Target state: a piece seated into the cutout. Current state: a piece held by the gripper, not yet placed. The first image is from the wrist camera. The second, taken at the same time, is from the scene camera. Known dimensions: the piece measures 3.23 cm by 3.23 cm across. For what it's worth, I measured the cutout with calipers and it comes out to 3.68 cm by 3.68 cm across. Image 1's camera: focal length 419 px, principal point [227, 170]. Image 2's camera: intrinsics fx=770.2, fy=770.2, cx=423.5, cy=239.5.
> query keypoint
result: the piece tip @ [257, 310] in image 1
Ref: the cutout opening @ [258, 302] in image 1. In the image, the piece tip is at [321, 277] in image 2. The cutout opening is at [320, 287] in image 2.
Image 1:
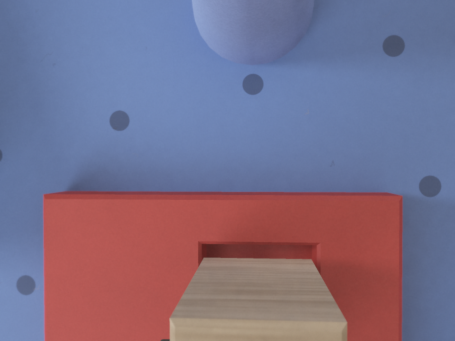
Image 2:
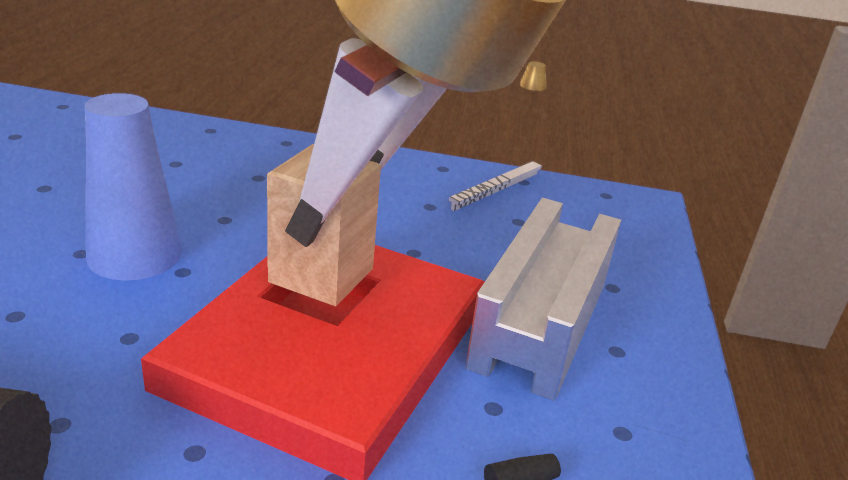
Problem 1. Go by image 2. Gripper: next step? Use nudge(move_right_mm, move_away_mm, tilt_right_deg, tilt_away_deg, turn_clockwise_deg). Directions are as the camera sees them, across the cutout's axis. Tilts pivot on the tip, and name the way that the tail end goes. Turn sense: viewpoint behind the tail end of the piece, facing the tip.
nudge(-0.2, 0.6, 0, 0, 0)
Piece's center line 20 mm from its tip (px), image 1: [257, 337]
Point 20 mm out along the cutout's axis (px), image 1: [258, 327]
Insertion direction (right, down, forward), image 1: [0.08, -0.02, 1.00]
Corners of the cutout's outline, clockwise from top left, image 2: [260, 295], [306, 255], [378, 279], [337, 324]
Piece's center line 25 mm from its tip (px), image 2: [323, 226]
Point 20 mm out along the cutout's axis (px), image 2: [322, 248]
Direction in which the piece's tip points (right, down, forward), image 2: [-0.10, 0.85, 0.52]
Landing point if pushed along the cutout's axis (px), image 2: [321, 288]
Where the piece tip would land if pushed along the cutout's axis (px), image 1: [257, 303]
